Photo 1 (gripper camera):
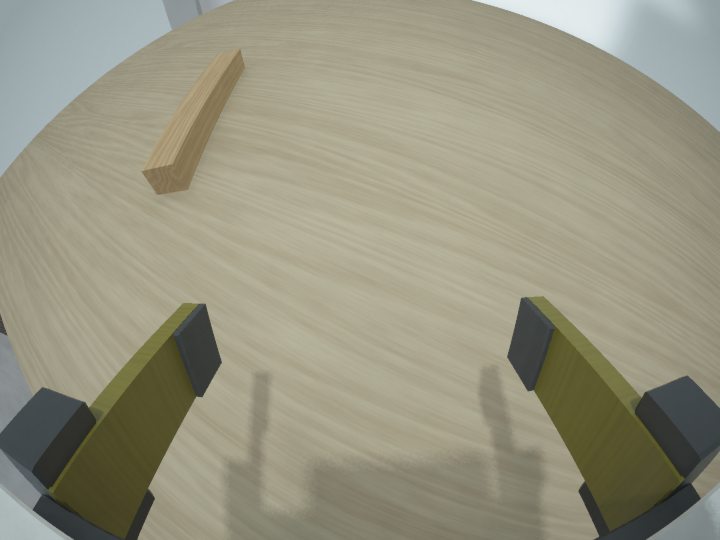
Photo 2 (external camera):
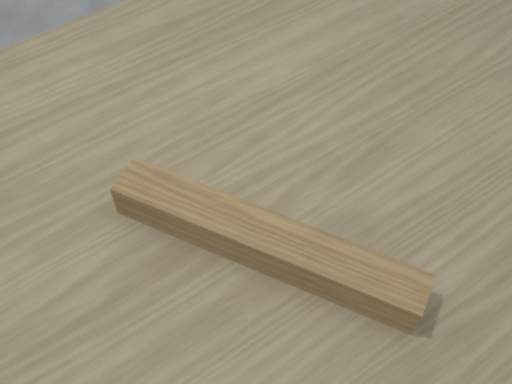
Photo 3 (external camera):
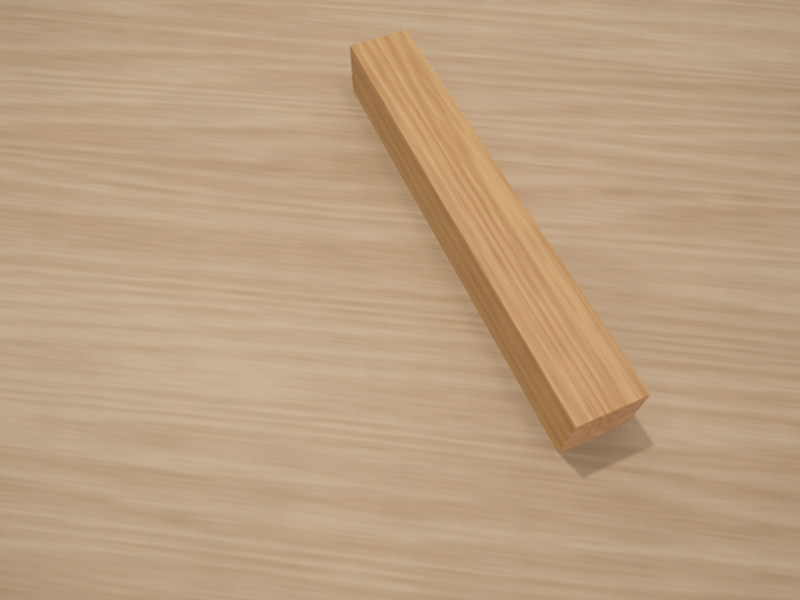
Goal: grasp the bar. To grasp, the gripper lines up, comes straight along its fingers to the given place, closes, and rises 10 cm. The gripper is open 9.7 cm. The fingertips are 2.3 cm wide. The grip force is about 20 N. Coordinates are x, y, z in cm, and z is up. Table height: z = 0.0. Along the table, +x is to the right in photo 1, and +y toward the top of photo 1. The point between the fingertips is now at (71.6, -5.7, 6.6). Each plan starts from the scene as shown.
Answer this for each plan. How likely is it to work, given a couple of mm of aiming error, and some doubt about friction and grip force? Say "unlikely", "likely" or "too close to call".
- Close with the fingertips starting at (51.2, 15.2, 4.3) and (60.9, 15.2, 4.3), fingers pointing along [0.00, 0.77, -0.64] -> unlikely
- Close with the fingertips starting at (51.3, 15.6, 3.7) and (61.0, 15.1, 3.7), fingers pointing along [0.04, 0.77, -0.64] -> unlikely
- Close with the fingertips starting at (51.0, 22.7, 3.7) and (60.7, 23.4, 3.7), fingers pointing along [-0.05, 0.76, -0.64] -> unlikely
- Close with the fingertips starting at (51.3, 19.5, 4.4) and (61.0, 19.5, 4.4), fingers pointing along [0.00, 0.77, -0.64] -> unlikely
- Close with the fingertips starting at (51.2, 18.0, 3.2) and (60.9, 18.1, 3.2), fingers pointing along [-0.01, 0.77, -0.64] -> likely
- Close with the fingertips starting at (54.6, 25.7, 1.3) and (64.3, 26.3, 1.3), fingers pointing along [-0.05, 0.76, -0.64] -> unlikely
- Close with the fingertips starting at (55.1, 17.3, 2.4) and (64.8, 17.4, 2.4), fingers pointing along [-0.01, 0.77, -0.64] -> unlikely
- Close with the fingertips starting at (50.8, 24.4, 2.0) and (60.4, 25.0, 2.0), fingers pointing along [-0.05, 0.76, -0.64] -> likely
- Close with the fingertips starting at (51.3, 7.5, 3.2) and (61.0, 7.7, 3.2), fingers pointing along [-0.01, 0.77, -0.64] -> too close to call
